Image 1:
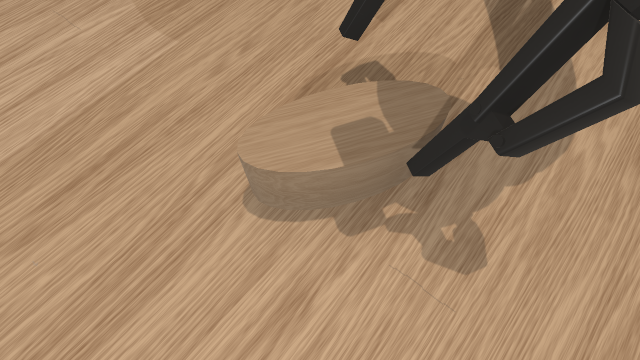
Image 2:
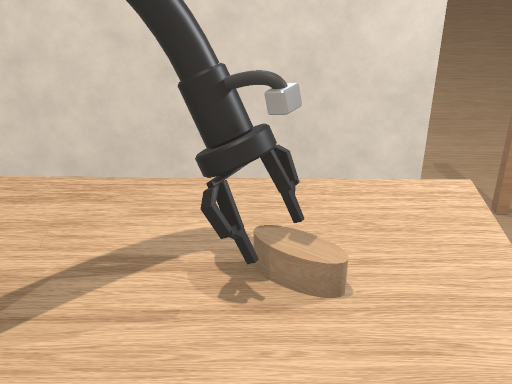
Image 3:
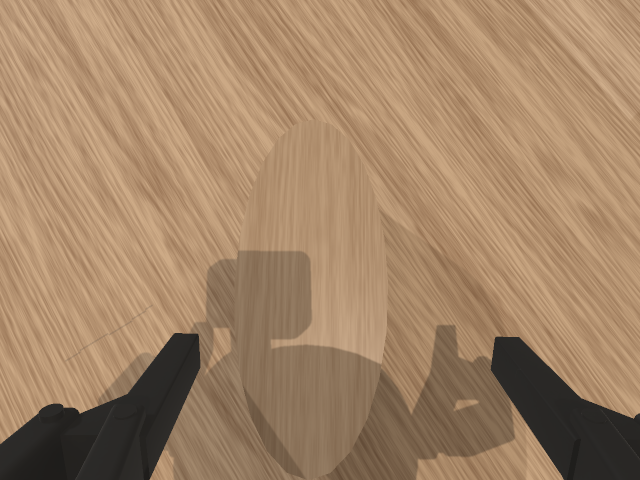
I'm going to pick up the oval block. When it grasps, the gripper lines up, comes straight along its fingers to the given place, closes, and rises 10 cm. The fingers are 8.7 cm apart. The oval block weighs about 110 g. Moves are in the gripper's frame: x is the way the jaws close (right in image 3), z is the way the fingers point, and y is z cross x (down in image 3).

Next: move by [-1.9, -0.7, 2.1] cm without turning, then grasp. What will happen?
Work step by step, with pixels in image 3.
Open fingertips: [156, 301] and [416, 304]
Their height above the table: 3.1 cm
Way in: clear.
The fingers overlap it by 1.8 cm from their tips.
Width at the pads: 4.7 cm
Once gripped, the pads press on it head-on.
Weight: about 110 g
Center of mass: [311, 291]
The pads can hold that.
Answer: It's held firmly, and lifts cleanly.

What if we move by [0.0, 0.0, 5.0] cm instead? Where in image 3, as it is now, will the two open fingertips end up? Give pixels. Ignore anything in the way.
[230, 287] and [447, 290]

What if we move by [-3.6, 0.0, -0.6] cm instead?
[66, 360] and [374, 363]

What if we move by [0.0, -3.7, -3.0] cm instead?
[155, 264] and [565, 269]

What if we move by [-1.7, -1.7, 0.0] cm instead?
[135, 295] and [439, 299]

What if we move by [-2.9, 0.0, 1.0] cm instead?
[114, 334] and [390, 337]

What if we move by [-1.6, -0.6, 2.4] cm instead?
[169, 299] and [423, 302]
